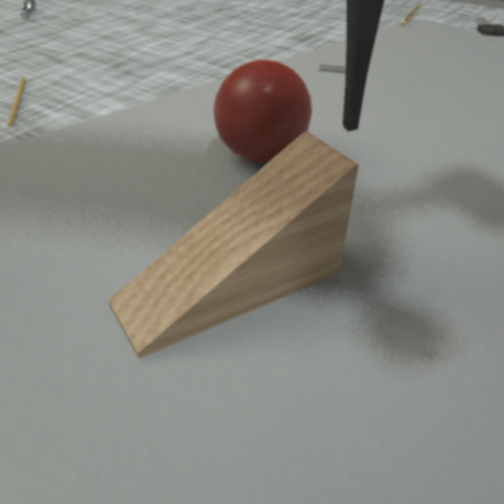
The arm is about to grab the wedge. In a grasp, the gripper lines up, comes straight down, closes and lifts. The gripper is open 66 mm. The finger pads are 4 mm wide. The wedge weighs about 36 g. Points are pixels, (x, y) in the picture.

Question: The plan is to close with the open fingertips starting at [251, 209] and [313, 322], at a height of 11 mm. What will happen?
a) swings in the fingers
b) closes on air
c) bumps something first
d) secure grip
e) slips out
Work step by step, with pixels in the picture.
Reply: Way in: clear.
The fingers overlap it by 29 mm from their tips.
Width at the pads: 28 mm
Once gripped, the pads press on it about 10° from head-on.
Weight: about 36 g
Center of mass: [257, 244], 8 mm horizontally from the middle of where it's gripped
The pads can hold that.
Answer: d
